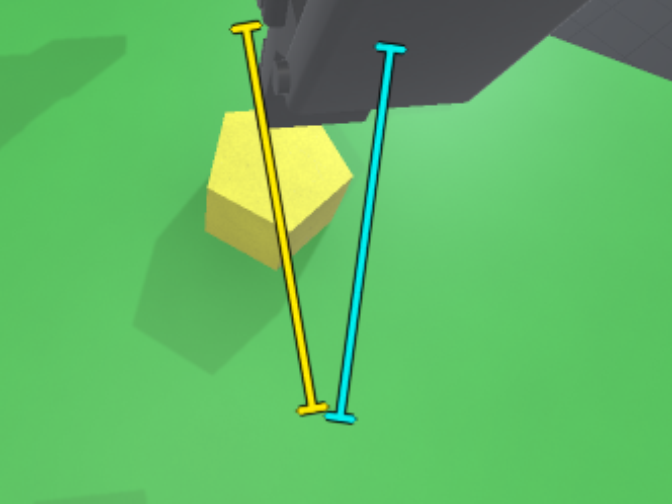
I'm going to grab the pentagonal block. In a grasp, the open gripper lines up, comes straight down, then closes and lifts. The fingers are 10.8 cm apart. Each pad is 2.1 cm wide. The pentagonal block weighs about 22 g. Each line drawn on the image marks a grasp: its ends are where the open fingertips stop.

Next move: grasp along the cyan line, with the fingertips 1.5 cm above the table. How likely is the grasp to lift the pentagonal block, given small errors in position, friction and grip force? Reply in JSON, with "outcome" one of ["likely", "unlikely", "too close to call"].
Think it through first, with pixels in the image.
Open fingertips: (340, 417) and (390, 48)
Way in: clear.
The fingers overlap it by 1.3 cm from their tips.
They only catch its edge, so the first finger pushes it aside.
Answer: {"outcome": "unlikely"}
